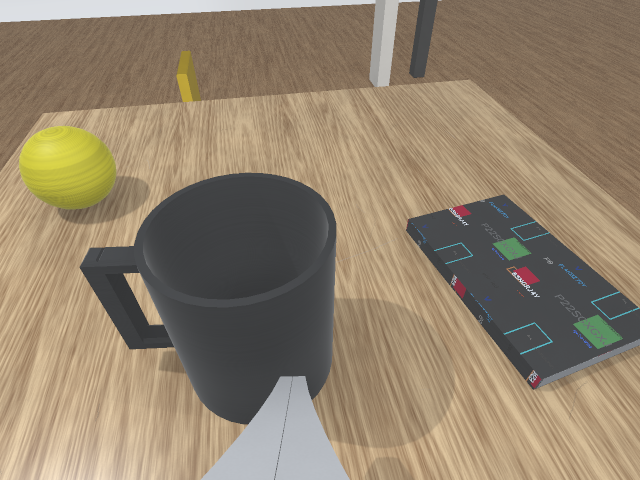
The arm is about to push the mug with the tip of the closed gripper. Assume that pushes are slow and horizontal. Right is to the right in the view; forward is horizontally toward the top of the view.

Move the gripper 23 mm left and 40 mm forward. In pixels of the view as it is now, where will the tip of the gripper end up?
(249, 309)

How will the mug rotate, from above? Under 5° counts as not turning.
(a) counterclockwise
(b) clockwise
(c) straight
c

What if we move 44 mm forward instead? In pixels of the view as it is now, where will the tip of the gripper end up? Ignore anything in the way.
(297, 303)

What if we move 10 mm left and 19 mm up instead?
(262, 367)

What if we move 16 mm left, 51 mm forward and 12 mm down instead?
(267, 305)
